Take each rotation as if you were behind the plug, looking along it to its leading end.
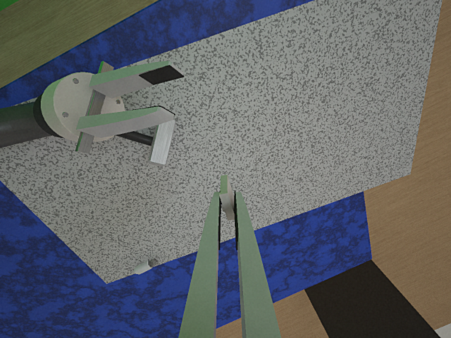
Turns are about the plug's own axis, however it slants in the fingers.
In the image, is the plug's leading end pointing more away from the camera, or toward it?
Away
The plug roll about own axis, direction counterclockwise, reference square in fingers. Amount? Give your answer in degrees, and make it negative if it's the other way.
14
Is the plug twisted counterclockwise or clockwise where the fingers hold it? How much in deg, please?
Counterclockwise, 14°
